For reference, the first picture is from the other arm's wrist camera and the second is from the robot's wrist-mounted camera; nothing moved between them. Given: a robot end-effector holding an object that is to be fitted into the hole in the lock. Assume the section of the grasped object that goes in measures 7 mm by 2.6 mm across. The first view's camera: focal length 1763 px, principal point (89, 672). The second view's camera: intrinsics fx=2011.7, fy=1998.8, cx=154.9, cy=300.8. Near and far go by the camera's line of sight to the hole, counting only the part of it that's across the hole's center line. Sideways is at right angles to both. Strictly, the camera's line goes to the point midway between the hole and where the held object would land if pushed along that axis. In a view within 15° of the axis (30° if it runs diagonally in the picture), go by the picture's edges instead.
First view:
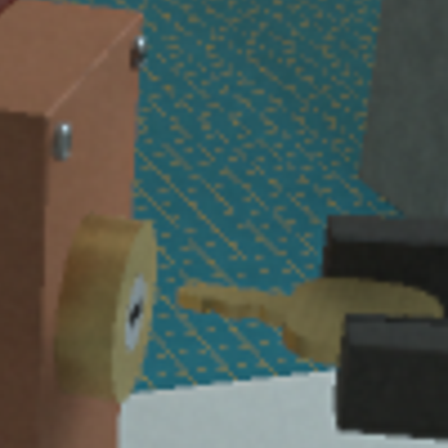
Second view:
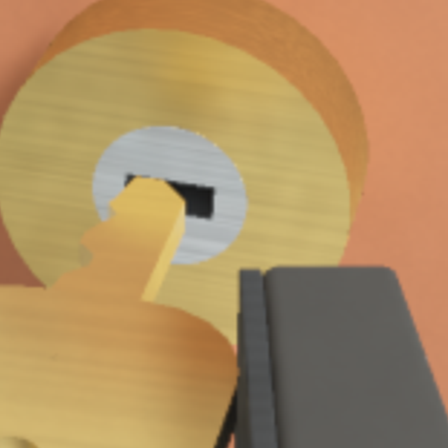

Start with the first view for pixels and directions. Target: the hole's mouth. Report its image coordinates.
(135, 313)
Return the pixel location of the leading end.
(178, 296)
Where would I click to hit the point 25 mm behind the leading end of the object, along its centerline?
(327, 318)
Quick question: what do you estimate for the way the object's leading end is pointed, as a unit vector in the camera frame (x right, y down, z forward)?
[-0.96, -0.18, 0.19]
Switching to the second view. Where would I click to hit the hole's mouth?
(169, 196)
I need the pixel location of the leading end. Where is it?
(149, 192)
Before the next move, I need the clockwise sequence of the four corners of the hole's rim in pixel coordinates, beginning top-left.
(125, 173), (215, 187), (212, 219), (123, 205)
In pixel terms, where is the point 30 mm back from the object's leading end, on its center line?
(44, 406)
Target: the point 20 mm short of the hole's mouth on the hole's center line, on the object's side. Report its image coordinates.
(108, 324)
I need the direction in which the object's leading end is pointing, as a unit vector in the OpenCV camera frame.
[0.23, -0.52, 0.82]
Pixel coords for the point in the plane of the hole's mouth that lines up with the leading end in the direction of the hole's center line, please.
(169, 151)
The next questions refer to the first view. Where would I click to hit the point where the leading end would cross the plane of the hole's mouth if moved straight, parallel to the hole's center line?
(136, 290)
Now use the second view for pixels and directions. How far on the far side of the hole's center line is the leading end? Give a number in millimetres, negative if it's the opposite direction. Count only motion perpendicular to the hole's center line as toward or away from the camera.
-4
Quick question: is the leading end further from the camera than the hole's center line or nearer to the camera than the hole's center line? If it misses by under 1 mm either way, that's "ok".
nearer
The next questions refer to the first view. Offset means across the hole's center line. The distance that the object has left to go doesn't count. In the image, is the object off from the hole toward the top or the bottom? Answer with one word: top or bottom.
top
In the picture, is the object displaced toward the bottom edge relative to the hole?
No
